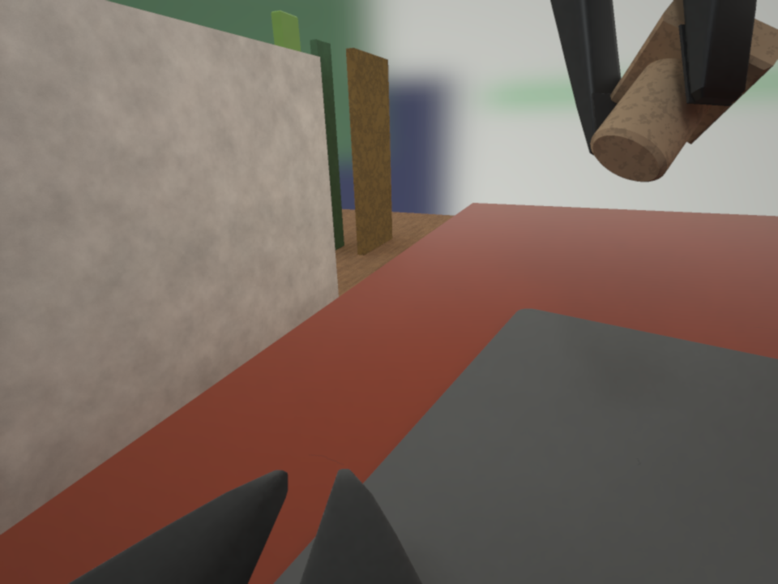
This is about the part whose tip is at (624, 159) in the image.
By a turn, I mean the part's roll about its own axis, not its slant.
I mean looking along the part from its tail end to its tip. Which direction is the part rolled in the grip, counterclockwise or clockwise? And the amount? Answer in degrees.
clockwise, 19.4°
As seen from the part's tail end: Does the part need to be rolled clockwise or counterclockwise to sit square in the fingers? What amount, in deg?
counterclockwise, 19.4°
